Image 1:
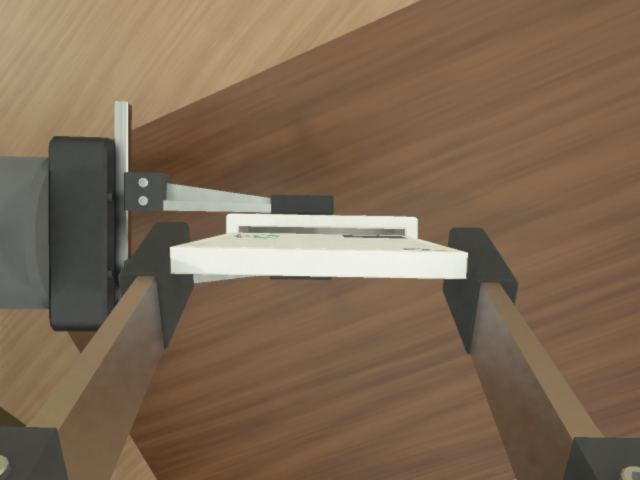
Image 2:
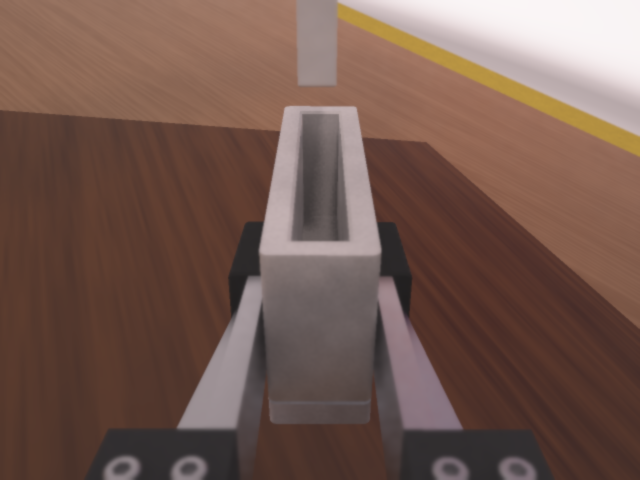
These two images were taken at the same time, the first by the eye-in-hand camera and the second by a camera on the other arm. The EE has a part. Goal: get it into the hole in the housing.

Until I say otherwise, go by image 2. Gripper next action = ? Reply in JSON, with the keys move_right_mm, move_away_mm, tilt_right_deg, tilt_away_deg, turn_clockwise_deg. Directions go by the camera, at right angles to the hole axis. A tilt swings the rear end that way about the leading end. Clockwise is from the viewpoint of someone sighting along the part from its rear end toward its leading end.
{"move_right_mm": 0.6, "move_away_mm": 1.1, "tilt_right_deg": 0, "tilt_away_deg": 0, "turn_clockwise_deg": 0}
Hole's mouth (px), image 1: (321, 239)
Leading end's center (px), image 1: (319, 241)
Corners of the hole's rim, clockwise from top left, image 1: (238, 226), (405, 229), (404, 253), (238, 250)
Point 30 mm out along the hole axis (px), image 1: (322, 243)
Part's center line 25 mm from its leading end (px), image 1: (319, 245)
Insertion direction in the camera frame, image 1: [0.00, -0.05, 1.00]
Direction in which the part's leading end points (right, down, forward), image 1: [0.00, -0.05, 1.00]
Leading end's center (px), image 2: (318, 42)
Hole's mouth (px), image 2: (320, 160)
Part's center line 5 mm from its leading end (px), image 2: (318, 16)
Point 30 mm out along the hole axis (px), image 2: (320, 25)
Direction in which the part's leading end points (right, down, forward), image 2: [0.00, 0.86, 0.51]
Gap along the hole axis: 0.0270 m
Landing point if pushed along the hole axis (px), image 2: (318, 162)
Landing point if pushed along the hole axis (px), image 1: (319, 238)
